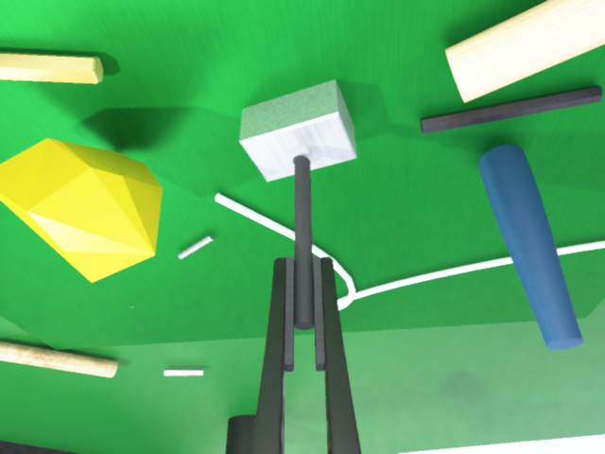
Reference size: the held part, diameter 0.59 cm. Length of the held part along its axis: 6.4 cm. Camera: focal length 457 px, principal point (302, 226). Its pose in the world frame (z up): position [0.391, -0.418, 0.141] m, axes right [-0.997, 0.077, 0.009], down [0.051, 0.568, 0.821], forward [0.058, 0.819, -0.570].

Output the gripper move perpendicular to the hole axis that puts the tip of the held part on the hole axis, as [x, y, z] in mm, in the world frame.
[0.8, 2.7, 0.0]
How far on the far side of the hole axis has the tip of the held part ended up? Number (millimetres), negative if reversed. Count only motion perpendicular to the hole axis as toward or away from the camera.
-3
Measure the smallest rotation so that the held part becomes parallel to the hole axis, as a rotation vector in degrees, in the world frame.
[0, 0, 0]
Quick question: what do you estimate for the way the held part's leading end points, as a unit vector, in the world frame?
[0.00, 0.00, -1.00]
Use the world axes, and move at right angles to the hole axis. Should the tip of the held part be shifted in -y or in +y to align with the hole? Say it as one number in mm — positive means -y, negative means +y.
-3
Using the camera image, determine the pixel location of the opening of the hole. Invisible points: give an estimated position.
(300, 160)
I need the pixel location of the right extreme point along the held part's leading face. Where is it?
(310, 162)
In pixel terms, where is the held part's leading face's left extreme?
(294, 162)
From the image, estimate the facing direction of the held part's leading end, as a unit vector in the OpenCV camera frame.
[-0.01, -0.82, 0.57]
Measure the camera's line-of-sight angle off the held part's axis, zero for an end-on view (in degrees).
47
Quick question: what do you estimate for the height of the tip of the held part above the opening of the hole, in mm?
3
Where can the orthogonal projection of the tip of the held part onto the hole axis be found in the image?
(300, 167)
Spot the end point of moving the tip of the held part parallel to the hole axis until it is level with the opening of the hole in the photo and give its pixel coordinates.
(302, 155)
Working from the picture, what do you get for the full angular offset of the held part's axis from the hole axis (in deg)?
0
